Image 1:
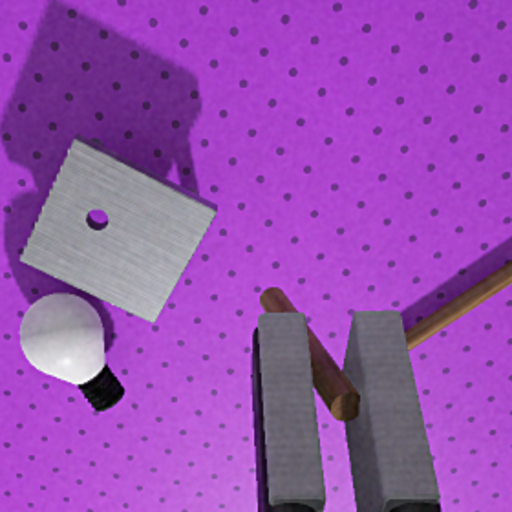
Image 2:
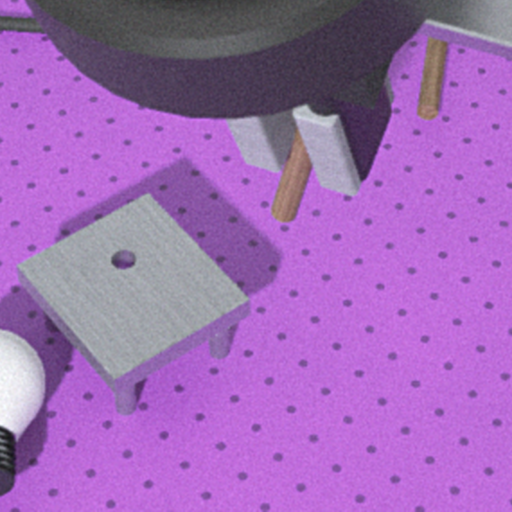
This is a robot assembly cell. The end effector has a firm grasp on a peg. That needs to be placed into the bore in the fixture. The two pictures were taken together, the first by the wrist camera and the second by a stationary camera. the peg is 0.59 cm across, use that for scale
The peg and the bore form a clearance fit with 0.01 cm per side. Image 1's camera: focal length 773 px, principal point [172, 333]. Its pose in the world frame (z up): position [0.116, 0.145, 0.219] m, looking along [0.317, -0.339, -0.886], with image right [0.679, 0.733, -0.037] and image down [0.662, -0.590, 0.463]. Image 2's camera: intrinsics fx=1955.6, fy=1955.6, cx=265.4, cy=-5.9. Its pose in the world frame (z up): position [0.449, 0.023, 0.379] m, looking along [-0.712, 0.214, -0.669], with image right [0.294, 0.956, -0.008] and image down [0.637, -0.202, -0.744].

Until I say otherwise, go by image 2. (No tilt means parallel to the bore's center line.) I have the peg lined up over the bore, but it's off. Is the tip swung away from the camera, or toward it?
Away from the camera.
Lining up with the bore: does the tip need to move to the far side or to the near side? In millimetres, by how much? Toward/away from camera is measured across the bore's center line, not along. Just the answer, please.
Far side, 24.3 mm
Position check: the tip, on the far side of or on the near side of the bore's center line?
Near side
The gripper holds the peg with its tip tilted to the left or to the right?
The tip is tilted to the left.
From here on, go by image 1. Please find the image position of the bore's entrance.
[97, 219]
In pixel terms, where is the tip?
[272, 298]
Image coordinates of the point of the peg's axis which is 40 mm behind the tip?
[336, 392]
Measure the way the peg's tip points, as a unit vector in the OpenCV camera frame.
[-0.17, -0.45, 0.88]
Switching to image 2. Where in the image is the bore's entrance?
[123, 259]
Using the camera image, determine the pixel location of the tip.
[283, 211]
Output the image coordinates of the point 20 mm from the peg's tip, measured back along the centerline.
[301, 154]
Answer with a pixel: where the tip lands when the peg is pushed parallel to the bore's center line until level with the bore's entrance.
[284, 332]
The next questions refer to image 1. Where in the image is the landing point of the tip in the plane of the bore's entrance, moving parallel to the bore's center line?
[260, 233]
